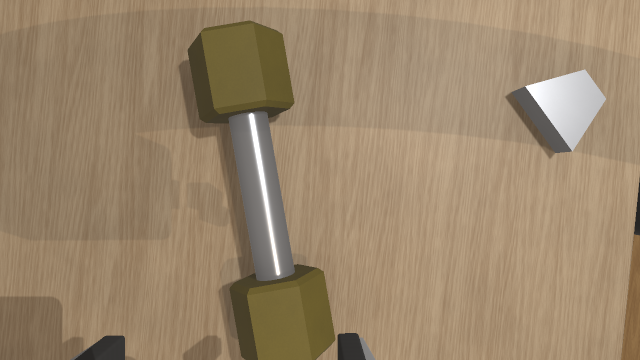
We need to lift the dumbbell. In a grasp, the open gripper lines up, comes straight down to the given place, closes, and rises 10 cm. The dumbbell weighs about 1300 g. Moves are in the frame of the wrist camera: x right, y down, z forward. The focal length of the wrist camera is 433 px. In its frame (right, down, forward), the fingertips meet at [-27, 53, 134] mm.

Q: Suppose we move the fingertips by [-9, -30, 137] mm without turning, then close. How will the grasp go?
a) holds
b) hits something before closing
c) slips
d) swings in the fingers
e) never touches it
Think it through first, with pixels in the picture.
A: Open fingertips: [210, 218] and [314, 217]
Their height above the table: 23 mm
Way in: clear.
The fingers overlap it by 15 mm from their tips.
Width at the pads: 25 mm
Once gripped, the pads press on it about 10° from head-on.
Weight: about 1300 g
Center of mass: [261, 195], 15 mm horizontally from the middle of where it's gripped
That's more twist than the pads can resist.
Answer: d

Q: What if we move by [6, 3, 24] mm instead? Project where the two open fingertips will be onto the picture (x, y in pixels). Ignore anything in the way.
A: [171, 335] and [350, 333]

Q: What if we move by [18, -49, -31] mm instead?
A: [145, 201] and [419, 200]

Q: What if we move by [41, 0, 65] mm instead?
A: [279, 296] and [421, 295]

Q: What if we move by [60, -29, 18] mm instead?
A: [320, 249] and [504, 248]

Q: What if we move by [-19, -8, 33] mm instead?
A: [113, 298] and [283, 296]

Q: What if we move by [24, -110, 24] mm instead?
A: [222, 25] and [401, 26]
